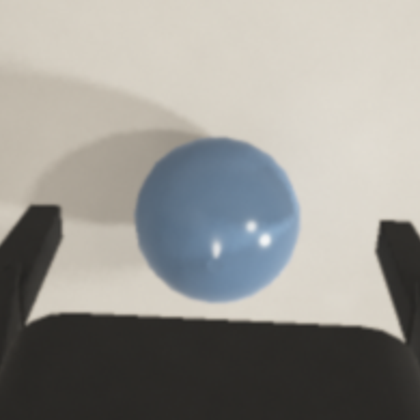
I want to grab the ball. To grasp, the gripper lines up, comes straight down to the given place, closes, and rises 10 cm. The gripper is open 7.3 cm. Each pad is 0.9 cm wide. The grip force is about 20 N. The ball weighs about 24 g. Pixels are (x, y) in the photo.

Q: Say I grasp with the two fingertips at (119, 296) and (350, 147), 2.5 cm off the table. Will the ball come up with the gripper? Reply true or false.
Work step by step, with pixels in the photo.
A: Way in: clear.
The fingers overlap it by 1.7 cm from their tips.
Width at the pads: 4.1 cm
Once gripped, the pads press on it about 10° from head-on.
Weight: about 24 g
Center of mass: (217, 218), 0.2 cm horizontally from the middle of where it's gripped
The pads can hold that.
Answer: true
